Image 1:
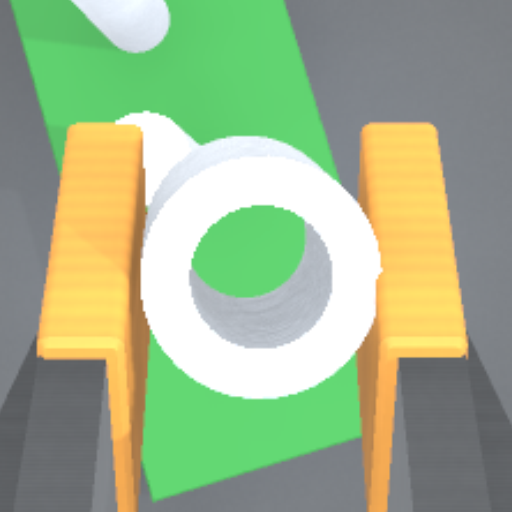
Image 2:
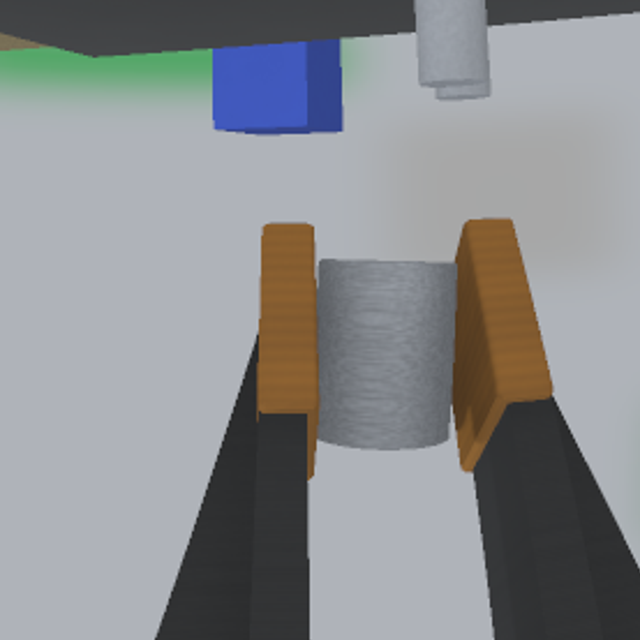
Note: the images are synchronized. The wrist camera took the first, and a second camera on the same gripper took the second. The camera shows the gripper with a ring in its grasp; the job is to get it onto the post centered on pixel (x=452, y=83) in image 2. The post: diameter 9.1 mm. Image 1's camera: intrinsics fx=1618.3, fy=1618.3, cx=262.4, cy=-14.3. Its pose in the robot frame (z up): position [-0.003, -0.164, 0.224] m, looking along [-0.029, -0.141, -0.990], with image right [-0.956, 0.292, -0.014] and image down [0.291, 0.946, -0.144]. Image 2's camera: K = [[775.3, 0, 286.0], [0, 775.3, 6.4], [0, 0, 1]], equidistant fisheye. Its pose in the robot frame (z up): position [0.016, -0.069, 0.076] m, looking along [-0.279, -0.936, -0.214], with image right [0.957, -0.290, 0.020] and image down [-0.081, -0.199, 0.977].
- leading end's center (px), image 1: [245, 236]
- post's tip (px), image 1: [144, 158]
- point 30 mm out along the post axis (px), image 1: [112, 144]
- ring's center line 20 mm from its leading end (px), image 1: [260, 273]
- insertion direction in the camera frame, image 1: [0.01, 0.14, 0.99]
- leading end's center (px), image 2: [387, 261]
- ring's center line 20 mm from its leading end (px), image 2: [379, 421]
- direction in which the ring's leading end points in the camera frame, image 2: [0.06, -0.94, 0.33]
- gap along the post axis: 22.6 mm
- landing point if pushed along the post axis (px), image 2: [382, 79]
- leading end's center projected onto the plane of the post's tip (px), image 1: [251, 234]
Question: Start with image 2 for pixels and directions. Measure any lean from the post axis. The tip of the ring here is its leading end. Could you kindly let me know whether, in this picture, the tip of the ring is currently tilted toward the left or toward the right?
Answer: The tip is tilted toward the right.
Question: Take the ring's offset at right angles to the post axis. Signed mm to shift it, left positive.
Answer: -9.0 mm
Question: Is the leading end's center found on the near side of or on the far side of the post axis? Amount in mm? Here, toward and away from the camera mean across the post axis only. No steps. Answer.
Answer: near side, 9.1 mm
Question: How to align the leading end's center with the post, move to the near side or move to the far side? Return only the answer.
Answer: far side
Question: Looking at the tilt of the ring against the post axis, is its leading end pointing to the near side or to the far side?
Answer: far side
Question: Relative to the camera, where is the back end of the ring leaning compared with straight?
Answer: Toward the camera
